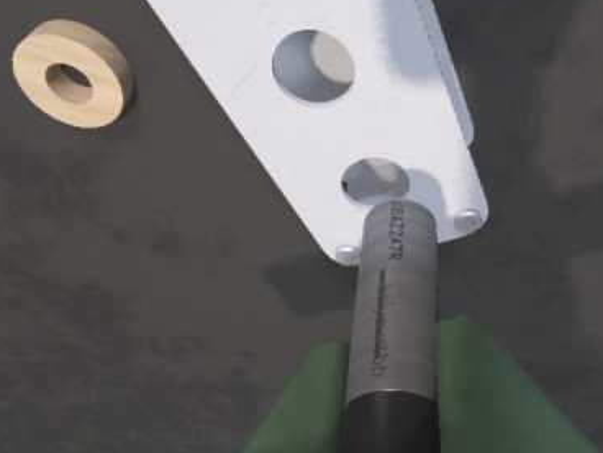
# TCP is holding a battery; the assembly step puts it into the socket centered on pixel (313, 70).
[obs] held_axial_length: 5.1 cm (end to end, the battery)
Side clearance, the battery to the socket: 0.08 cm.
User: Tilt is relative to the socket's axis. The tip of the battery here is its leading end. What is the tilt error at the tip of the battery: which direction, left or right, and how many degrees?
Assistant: Right, 2°
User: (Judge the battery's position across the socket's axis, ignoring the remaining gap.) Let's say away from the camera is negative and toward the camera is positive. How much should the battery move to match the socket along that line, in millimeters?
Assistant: +19 mm
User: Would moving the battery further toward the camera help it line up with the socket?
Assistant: Yes
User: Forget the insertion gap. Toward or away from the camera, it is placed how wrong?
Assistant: Too far away from the camera
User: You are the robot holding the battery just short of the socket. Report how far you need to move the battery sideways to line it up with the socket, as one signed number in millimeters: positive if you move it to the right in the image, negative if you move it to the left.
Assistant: -19 mm
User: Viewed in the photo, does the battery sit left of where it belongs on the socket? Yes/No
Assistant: No
